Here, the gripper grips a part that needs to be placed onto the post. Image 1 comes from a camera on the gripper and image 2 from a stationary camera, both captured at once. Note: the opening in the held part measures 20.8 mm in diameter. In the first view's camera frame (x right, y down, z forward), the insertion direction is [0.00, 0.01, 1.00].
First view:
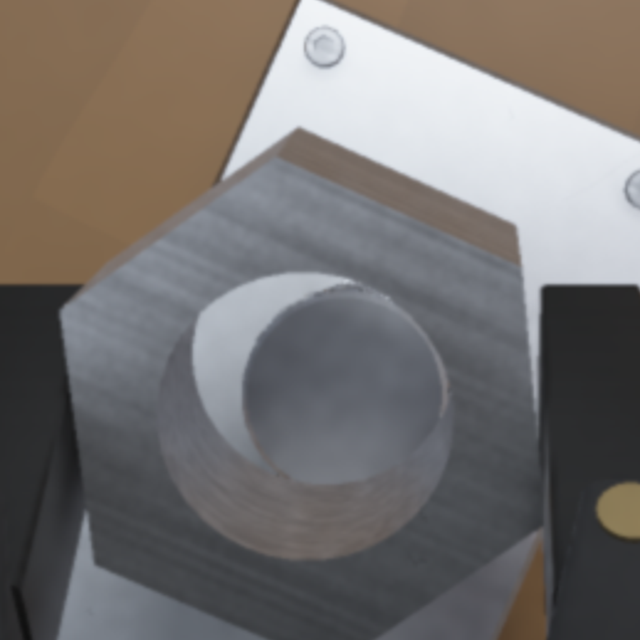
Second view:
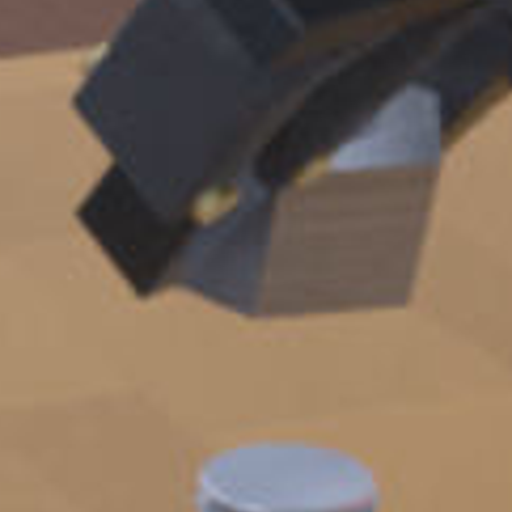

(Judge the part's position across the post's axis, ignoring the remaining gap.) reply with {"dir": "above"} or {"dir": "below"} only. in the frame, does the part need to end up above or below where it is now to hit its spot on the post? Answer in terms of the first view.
{"dir": "below"}

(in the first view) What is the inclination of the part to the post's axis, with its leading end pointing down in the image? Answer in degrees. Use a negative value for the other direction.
-10

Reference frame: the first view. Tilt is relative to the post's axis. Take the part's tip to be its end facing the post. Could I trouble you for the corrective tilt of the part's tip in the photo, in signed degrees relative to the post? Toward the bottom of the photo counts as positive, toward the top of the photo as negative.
+10°
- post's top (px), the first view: (344, 395)
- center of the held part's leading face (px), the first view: (324, 358)
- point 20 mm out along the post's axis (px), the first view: (327, 417)
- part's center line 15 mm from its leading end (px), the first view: (307, 410)
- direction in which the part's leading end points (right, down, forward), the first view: [0.00, -0.17, 0.99]
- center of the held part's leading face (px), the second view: (257, 245)
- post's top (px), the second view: (287, 476)
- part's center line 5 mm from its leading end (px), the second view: (265, 204)
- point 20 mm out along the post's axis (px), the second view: (294, 307)
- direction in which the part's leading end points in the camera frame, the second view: [-0.08, 0.88, 0.46]
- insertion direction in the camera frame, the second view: [0.04, 0.94, 0.34]
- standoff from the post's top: 26 mm
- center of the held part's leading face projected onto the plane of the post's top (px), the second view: (249, 462)
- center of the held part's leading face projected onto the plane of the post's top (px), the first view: (346, 338)

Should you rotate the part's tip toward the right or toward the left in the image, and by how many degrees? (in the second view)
Toward the right, 8°
